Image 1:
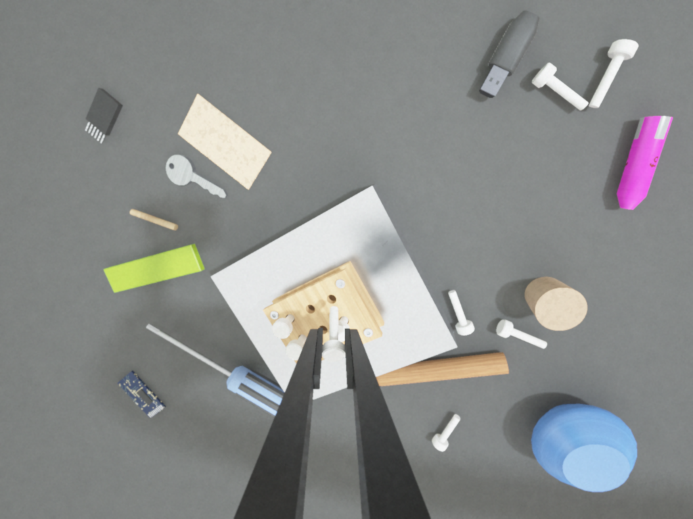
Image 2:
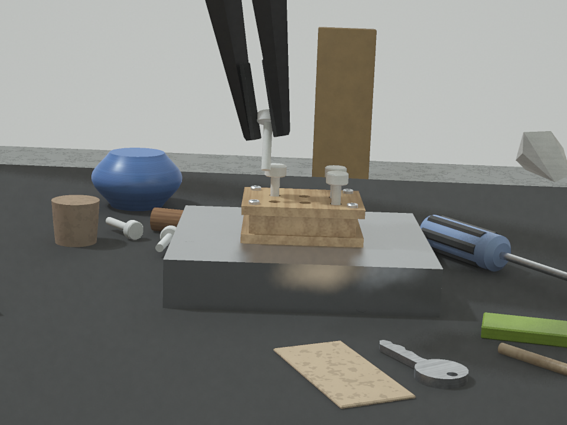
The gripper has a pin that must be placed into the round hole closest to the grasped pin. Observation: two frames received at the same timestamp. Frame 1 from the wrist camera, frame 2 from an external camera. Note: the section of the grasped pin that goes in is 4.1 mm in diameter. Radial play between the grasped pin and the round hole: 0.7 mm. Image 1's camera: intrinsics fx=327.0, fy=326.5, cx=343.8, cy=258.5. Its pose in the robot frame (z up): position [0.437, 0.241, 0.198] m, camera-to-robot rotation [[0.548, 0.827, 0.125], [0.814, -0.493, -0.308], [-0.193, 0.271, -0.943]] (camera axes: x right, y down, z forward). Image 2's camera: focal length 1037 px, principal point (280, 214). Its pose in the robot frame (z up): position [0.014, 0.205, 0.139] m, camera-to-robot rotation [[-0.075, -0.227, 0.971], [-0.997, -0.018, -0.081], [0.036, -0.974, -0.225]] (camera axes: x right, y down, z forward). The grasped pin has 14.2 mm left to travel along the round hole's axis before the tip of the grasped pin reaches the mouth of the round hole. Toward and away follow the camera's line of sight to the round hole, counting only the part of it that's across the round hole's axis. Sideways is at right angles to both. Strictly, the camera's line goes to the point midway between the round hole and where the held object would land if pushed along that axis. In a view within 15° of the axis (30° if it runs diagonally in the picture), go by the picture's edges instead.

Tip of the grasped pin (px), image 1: (333, 309)
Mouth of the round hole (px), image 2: (274, 201)
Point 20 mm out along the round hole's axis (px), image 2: (276, 158)
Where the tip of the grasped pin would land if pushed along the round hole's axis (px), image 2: (264, 200)
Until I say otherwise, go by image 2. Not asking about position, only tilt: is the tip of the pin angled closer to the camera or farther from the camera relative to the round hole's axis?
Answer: Closer
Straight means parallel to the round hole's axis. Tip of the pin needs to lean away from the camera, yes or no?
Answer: Yes
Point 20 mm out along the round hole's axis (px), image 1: (322, 315)
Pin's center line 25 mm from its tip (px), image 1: (333, 351)
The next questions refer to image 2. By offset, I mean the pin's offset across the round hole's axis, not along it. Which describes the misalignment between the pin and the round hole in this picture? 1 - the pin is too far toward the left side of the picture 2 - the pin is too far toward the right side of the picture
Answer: 1
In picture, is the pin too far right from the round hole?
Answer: No
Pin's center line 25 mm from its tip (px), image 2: (268, 117)
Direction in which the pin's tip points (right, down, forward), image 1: [-0.02, -0.62, 0.79]
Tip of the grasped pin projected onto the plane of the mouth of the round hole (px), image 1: (339, 298)
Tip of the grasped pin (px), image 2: (265, 170)
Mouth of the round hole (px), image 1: (331, 299)
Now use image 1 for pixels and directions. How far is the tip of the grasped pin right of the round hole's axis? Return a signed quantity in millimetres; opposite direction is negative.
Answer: +3.6
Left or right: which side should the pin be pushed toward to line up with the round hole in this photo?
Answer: left
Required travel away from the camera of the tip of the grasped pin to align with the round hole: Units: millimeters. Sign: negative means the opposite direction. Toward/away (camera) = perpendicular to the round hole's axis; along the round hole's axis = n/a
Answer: +3.0
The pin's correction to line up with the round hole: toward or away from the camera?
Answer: Away
